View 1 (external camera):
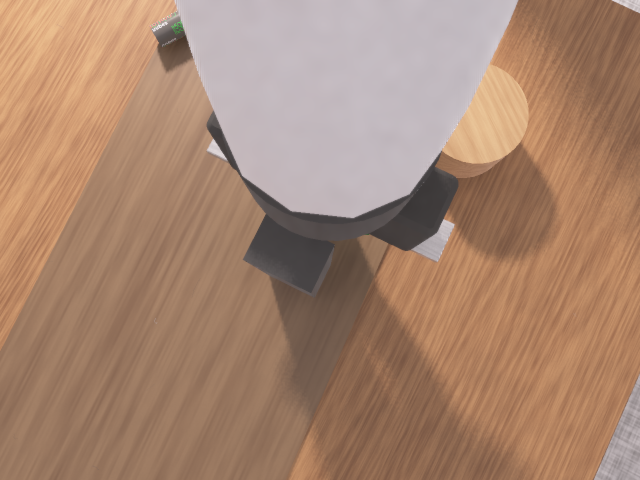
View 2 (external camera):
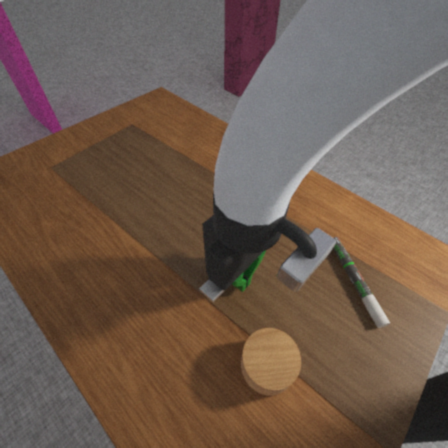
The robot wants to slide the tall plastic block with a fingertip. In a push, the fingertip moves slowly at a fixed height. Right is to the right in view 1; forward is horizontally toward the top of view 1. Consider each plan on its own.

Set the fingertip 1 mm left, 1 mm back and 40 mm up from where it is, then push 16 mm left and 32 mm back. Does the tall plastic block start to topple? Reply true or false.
true

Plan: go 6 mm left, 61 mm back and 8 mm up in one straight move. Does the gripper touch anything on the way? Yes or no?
Yes

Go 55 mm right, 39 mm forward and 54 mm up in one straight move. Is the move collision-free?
Yes.

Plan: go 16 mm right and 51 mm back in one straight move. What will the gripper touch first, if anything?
The tall plastic block
